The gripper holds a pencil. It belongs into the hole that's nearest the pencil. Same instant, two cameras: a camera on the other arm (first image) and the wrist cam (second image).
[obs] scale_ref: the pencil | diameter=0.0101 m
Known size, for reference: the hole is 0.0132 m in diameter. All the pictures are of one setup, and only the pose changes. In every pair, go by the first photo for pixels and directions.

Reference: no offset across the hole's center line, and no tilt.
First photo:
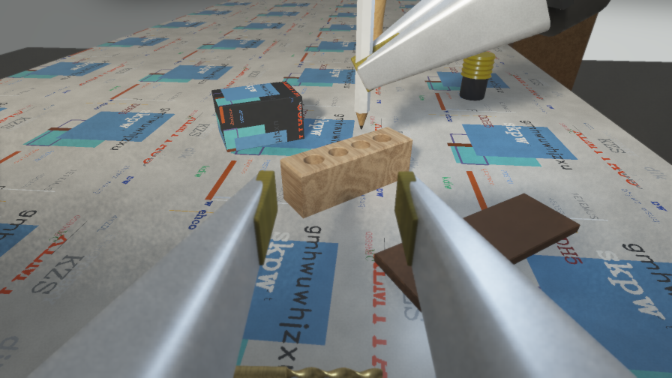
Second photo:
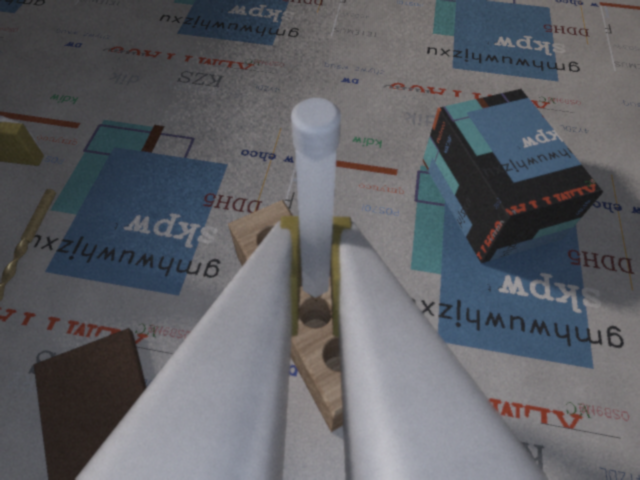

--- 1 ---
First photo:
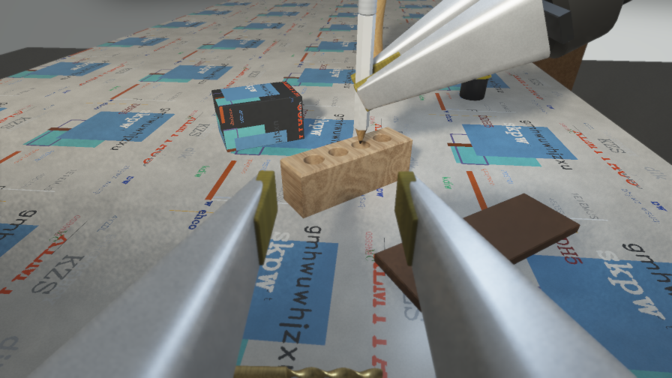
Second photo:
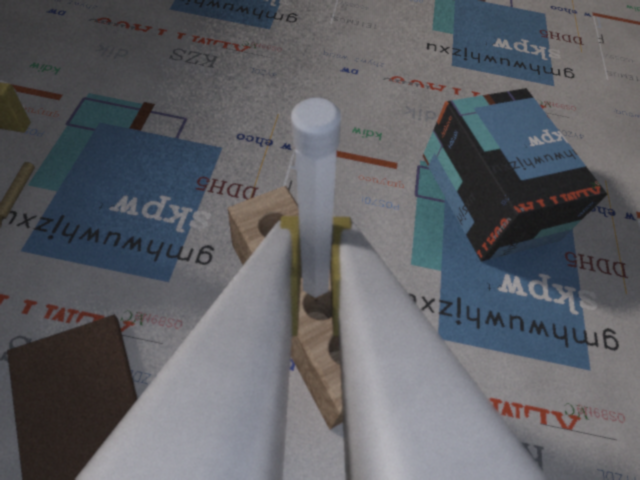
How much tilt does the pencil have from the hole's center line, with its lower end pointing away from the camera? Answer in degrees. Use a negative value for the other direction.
+5
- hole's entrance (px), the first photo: (360, 144)
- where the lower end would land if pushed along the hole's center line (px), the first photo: (360, 145)
